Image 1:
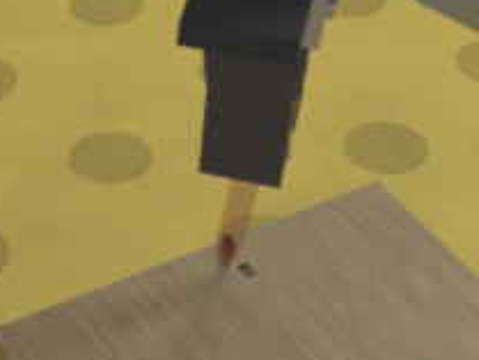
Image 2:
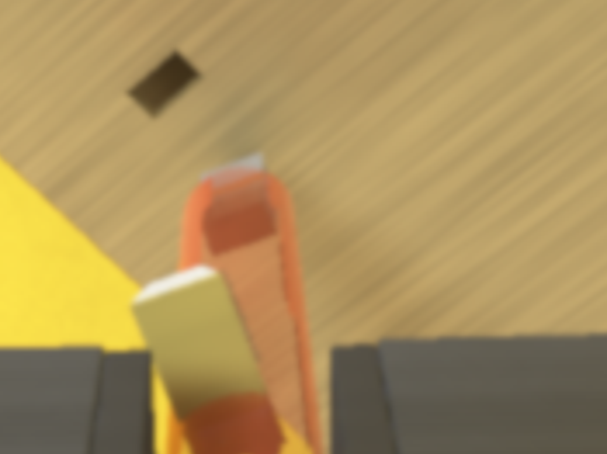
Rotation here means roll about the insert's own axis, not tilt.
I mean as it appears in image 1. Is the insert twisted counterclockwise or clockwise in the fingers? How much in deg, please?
Counterclockwise, 19°
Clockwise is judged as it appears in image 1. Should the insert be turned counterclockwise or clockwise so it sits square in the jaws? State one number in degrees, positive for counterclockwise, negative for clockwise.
-19
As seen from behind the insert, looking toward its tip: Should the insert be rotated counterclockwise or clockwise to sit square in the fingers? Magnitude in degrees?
Clockwise, 19°
